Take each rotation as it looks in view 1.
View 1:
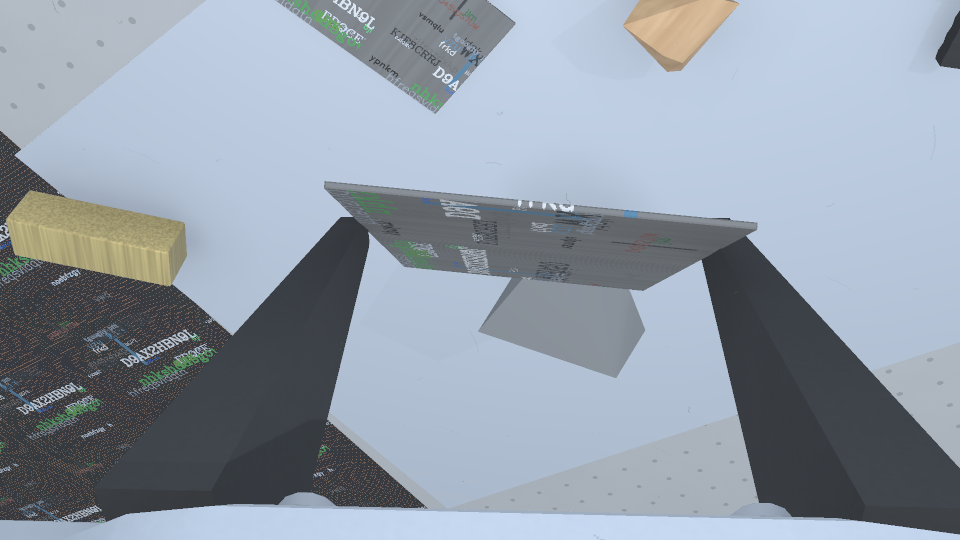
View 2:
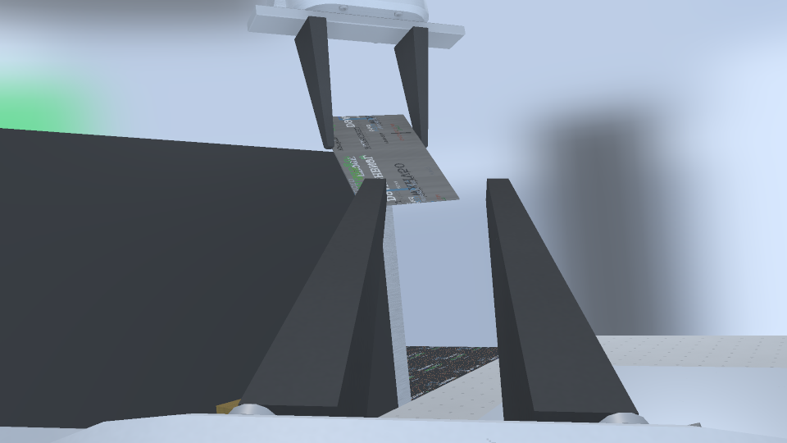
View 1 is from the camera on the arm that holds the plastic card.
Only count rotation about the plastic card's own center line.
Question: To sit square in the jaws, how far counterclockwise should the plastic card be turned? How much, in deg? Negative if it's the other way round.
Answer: 5.2
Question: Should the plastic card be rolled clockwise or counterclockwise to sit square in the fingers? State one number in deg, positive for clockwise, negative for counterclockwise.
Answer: -5.2
